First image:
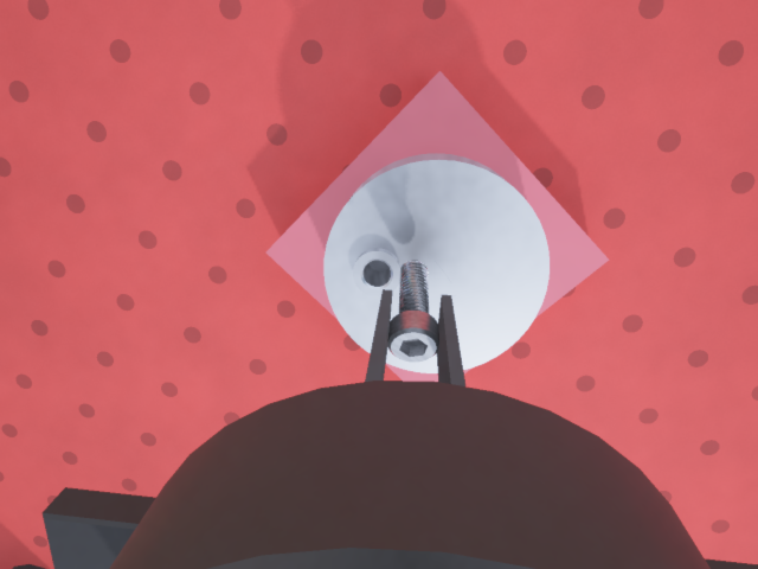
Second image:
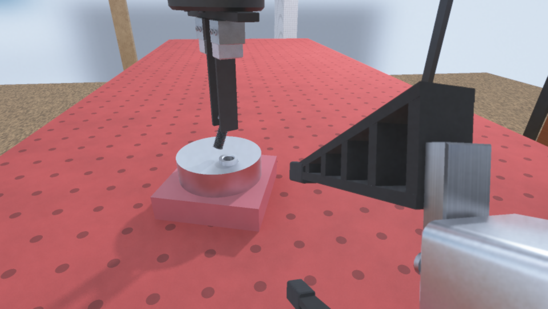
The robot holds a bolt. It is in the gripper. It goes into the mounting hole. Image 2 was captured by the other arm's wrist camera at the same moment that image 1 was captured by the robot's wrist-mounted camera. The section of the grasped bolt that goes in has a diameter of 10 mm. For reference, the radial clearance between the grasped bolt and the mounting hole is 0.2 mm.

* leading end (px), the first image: (414,270)
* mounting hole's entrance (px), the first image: (376,274)
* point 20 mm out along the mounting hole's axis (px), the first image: (372,293)
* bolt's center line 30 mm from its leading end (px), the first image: (413,333)
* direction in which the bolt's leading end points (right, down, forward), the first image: [0.06, -0.68, 0.74]
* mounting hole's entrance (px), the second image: (228,157)
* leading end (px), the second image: (217,148)
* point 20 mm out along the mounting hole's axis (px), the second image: (227,138)
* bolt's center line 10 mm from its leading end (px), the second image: (220,138)
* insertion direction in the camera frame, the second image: [-0.01, 0.89, 0.46]
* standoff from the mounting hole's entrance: 6 mm
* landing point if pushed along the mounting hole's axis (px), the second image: (218,153)
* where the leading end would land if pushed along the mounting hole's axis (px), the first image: (414,265)

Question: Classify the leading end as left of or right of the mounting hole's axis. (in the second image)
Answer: left

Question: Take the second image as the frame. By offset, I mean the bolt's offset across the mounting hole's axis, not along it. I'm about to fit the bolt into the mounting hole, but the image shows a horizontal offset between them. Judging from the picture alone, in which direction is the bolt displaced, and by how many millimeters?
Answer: Left, 9 mm.

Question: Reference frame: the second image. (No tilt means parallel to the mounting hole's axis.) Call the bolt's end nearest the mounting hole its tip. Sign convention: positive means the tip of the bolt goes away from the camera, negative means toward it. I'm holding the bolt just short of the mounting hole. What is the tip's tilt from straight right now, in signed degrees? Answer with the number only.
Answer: -11

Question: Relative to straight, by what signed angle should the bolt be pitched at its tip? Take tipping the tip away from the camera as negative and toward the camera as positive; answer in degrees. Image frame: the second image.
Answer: -11°

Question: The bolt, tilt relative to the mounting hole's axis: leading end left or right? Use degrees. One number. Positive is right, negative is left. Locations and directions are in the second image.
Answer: -20

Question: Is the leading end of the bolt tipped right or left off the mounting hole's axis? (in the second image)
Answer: left

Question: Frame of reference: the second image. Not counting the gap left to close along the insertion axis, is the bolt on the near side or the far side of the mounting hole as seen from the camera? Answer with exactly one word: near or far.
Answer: far

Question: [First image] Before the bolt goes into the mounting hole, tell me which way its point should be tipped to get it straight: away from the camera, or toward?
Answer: Away

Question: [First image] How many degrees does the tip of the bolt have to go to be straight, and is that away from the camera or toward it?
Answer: 22°, away from the camera
